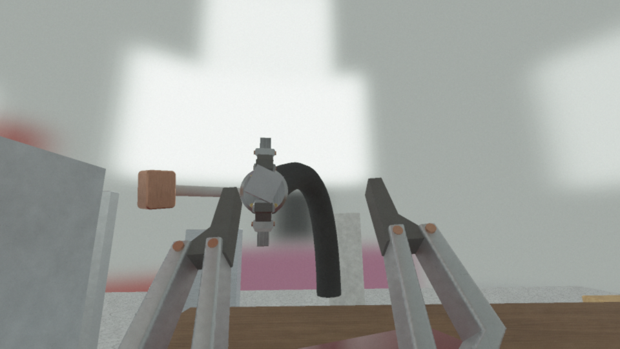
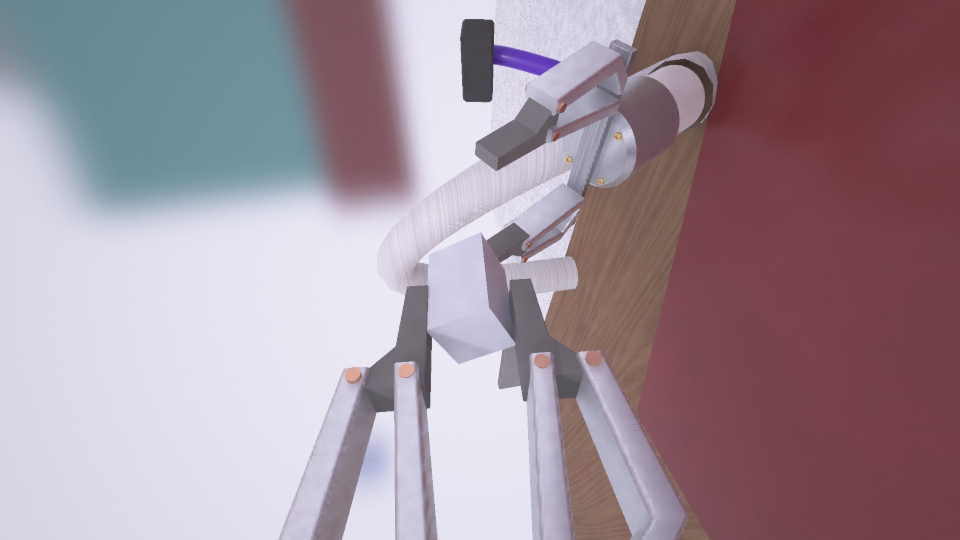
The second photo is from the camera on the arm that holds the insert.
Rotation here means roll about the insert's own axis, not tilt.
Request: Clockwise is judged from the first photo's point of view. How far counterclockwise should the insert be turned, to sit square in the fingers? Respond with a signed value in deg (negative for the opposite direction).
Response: 24
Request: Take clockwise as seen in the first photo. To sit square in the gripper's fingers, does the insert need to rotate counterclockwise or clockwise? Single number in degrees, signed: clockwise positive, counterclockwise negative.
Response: -24
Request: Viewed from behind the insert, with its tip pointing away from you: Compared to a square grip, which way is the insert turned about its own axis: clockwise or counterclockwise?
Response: counterclockwise
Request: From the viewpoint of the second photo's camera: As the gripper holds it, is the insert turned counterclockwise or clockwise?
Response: counterclockwise
